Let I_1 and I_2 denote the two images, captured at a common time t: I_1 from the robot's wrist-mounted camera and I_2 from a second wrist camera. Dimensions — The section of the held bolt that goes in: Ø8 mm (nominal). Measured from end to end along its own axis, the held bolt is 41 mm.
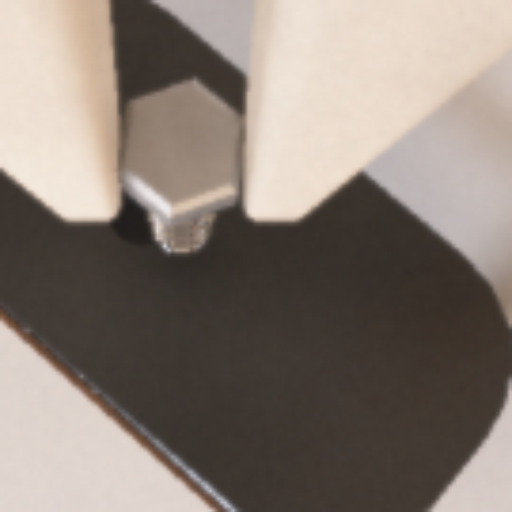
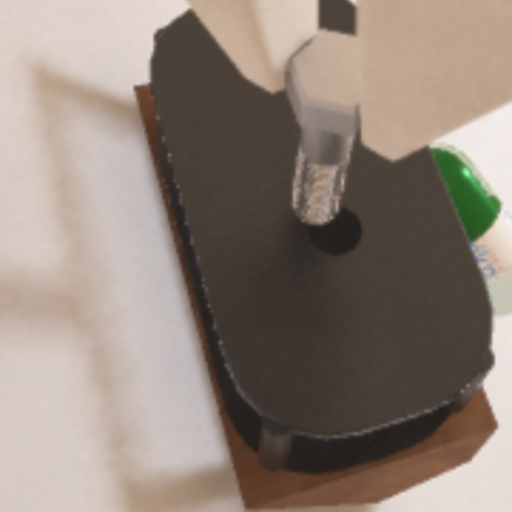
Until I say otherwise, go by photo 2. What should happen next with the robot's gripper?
Shift the held bolt 4 mm to the right and 3 mm nearer to the camera. Then slide it straight in.
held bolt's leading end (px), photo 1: (181, 223)
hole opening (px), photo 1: (142, 211)
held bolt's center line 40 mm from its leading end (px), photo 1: (181, 147)
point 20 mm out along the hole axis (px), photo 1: (138, 176)
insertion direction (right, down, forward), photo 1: [0.00, 0.24, 0.97]
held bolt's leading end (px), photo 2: (315, 203)
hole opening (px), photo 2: (335, 230)
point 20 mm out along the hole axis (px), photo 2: (347, 173)
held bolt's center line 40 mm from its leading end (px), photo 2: (338, 71)
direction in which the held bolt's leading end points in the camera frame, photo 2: [-0.09, 0.55, 0.83]
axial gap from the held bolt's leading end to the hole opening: 1 mm
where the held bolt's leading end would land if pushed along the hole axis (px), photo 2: (314, 206)
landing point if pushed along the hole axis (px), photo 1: (181, 224)

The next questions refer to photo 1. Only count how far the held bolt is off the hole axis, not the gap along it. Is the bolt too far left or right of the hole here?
right

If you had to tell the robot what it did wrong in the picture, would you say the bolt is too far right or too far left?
I'd say it's too far right.
